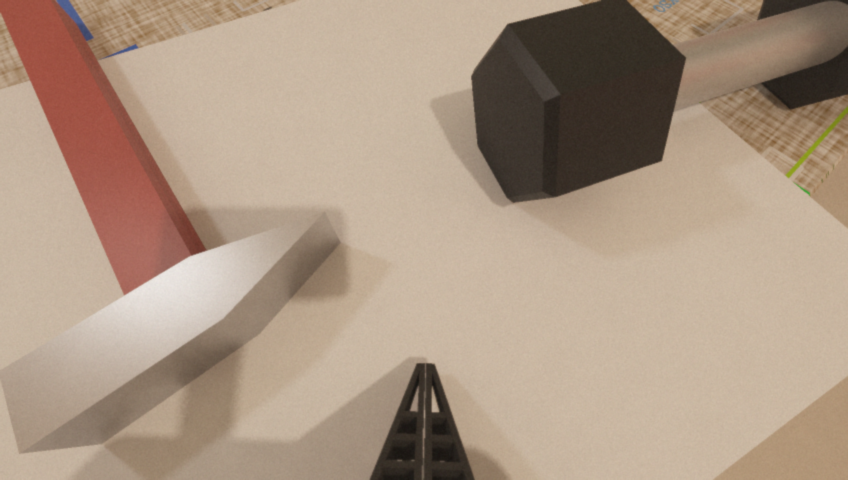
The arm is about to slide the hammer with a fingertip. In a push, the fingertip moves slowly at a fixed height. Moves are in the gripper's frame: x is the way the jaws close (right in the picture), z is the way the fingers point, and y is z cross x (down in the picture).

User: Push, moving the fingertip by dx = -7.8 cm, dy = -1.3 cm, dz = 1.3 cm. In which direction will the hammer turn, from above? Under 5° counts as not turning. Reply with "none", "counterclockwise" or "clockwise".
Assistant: none
